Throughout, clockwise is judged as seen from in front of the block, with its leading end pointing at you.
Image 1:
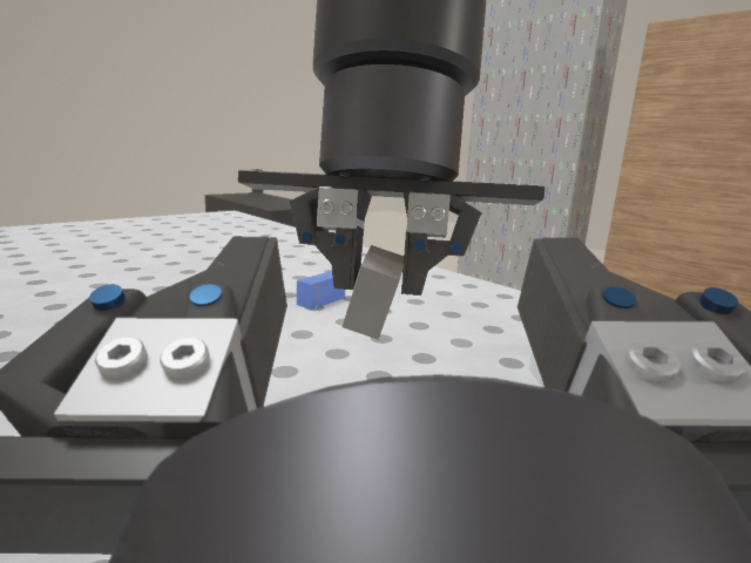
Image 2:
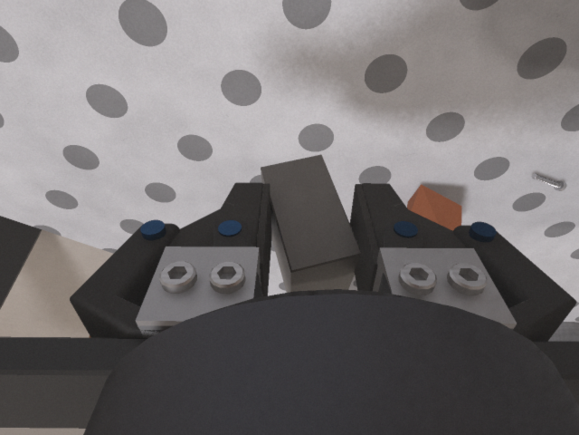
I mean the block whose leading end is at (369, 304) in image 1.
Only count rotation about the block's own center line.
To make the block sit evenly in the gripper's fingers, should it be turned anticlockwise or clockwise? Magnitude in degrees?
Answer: 15 degrees anticlockwise
